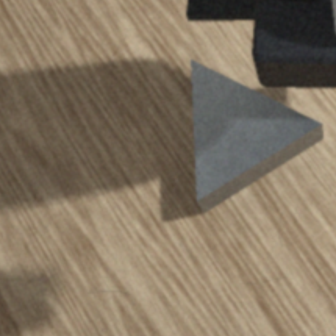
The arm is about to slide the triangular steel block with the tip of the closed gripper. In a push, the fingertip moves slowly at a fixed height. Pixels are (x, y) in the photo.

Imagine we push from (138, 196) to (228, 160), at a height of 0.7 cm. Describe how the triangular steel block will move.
It slides, and turns counterclockwise by about 20° (seen from above).
